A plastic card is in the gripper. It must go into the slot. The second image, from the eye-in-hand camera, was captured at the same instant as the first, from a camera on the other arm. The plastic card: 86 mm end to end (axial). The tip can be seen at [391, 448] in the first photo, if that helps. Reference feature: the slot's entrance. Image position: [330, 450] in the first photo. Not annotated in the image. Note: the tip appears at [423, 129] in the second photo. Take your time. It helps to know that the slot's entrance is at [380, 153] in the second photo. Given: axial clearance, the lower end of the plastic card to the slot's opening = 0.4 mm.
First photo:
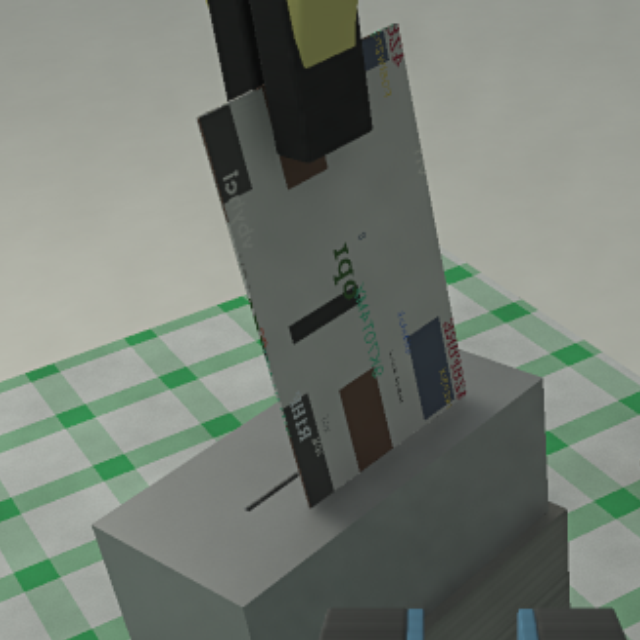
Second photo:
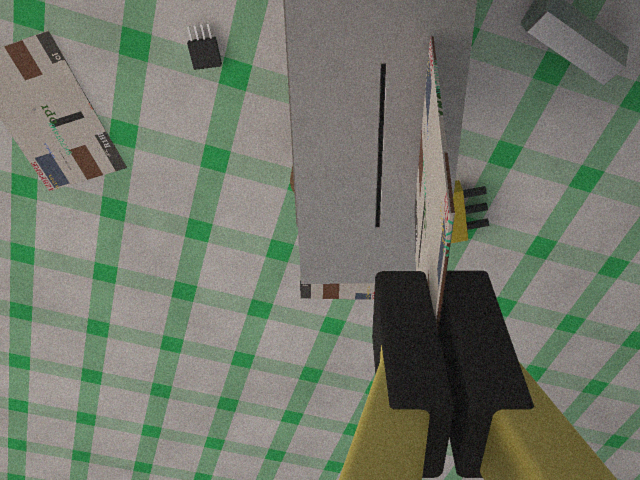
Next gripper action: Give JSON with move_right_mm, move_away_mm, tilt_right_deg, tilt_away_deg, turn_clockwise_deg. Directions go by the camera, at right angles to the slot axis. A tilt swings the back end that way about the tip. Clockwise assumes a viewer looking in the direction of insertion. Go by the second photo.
{"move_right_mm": -13.7, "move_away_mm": 4.5, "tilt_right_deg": 6, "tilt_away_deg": 1, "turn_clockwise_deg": -1}

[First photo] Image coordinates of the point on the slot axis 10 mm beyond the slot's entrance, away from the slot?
[324, 414]

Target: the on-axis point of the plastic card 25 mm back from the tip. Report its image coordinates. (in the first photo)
[368, 352]

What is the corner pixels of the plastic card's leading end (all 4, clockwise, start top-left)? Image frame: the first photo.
[312, 504], [460, 396], [463, 397], [315, 505]

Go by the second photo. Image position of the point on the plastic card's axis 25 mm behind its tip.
[425, 171]

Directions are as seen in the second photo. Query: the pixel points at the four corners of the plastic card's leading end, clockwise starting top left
[429, 41], [433, 41], [417, 203], [414, 202]

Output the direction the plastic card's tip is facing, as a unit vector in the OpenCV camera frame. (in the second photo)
[0.11, -0.59, 0.80]

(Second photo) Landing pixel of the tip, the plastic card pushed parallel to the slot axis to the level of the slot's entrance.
[423, 128]

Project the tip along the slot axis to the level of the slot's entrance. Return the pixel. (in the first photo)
[391, 450]

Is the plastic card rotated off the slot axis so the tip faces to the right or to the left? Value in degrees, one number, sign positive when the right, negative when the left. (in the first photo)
4.4
